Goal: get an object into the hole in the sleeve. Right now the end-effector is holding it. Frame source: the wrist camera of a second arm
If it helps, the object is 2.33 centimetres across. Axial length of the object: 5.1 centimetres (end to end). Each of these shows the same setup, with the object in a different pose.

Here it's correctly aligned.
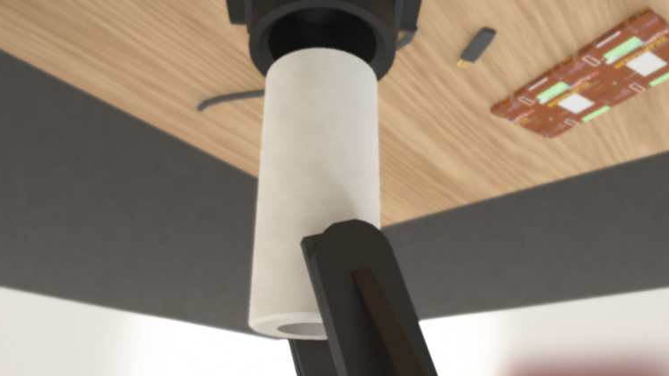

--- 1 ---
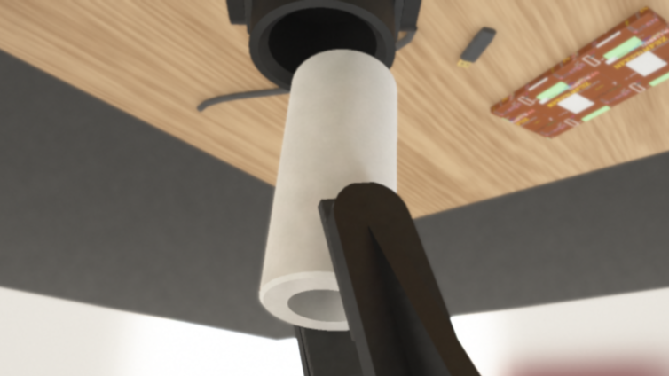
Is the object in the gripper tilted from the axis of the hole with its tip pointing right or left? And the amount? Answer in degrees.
3 degrees right

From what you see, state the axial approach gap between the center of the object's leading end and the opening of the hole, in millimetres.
6

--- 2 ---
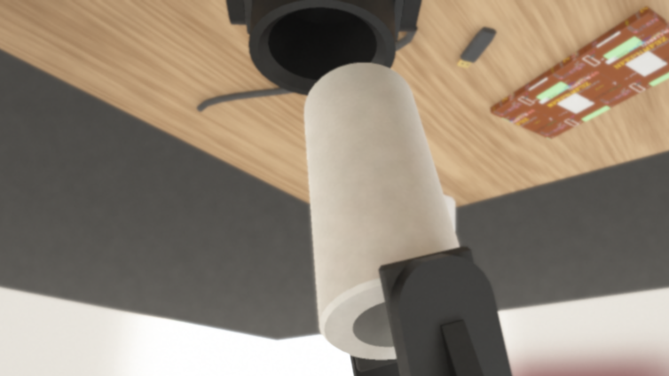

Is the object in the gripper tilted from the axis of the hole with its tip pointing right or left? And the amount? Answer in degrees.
5 degrees left

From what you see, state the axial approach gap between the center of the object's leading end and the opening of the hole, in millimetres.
13
